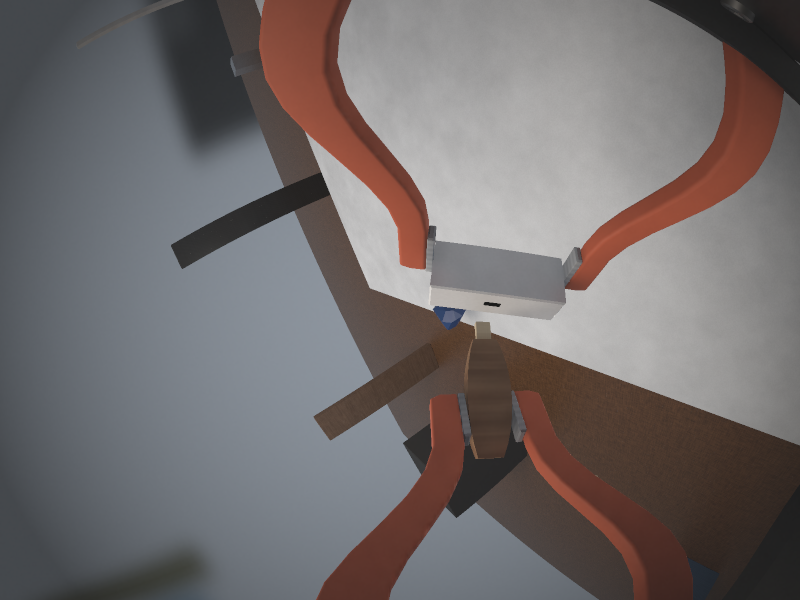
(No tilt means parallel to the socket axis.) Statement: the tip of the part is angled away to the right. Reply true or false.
false
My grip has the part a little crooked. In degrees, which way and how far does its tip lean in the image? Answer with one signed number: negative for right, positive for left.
8°
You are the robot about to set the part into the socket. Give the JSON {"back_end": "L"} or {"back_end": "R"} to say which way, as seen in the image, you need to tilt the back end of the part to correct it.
{"back_end": "L"}
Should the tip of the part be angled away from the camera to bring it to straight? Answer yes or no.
no
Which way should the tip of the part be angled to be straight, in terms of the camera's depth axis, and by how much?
Toward the camera, 3°
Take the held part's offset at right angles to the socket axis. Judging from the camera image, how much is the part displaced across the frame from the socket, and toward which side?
2.8 mm toward the left
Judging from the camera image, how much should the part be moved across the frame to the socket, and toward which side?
2.8 mm toward the right
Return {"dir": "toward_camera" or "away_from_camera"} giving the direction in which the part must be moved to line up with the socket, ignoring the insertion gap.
{"dir": "toward_camera"}
